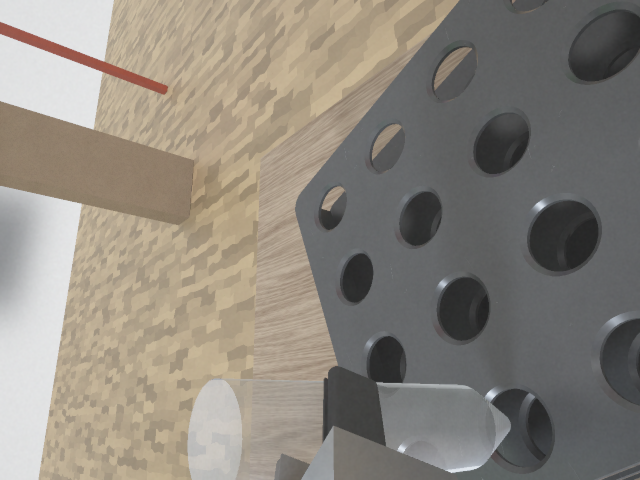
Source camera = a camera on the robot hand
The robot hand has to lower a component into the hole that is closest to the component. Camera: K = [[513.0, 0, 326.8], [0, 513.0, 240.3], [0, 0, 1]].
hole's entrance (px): [513, 427]
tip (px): [502, 424]
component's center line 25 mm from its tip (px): [457, 426]
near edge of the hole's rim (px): [548, 426]
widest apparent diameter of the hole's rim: 81 px
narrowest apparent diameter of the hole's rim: 64 px
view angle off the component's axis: 34°
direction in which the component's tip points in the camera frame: [0.78, 0.18, 0.60]
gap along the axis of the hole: 7.2 mm
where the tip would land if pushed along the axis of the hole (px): [514, 424]
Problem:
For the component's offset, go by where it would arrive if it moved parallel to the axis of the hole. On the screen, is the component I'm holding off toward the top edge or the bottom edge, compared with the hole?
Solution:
top
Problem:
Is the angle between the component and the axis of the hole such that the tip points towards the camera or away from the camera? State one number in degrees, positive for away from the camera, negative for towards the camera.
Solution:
0
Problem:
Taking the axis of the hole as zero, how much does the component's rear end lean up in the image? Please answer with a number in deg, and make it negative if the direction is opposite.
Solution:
-1
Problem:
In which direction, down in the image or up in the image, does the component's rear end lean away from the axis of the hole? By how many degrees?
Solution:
1° down
